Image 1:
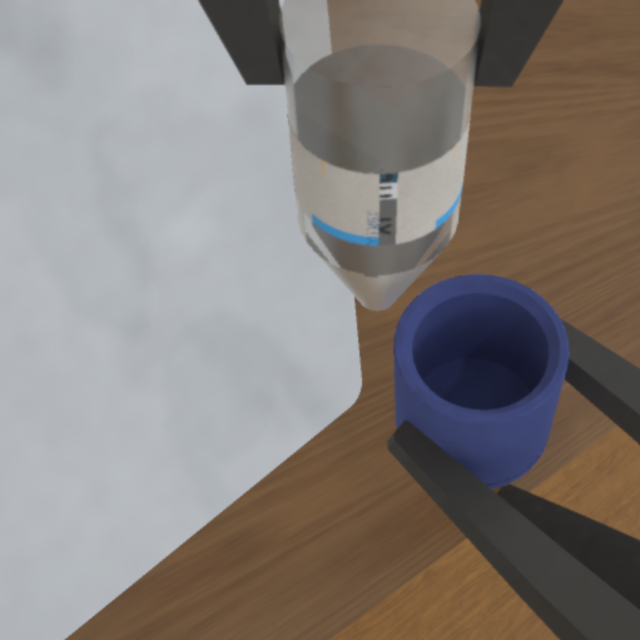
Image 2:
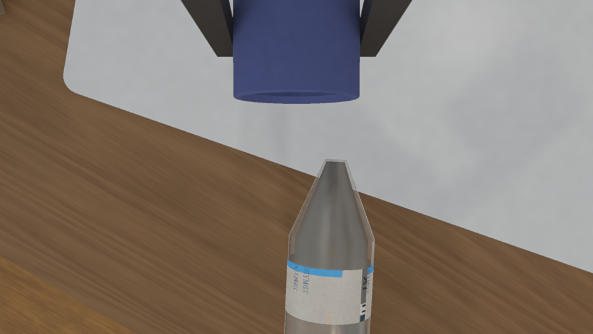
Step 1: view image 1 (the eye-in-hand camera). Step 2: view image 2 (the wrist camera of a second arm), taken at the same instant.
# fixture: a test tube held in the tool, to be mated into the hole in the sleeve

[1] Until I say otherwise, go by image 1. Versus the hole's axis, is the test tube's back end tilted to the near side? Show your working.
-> Tip at (377, 296)
50 mm back along its center line: (378, 98)
If it were straight, that would be at (367, 107)
The difference has a component of 9.2 px to the far side
At about 4.92 px/mm, that's 9.2 / 4.92 = 1.9 mm
Its back end leans asin(1.9 / 50) = 2° that way, so its tip points to the near side
Answer: no

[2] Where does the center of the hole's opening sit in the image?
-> (480, 344)

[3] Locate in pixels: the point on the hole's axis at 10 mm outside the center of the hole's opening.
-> (483, 318)

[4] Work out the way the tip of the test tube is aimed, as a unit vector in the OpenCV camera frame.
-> [0.00, 0.55, 0.83]

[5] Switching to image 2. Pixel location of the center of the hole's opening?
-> (296, 98)

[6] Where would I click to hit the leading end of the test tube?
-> (335, 159)

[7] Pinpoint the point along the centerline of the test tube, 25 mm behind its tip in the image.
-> (331, 237)

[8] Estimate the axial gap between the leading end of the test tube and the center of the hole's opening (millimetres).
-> 17.7

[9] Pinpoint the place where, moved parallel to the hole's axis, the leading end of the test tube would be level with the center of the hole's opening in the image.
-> (335, 103)

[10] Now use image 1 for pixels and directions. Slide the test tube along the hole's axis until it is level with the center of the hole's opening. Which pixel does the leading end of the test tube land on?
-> (379, 344)
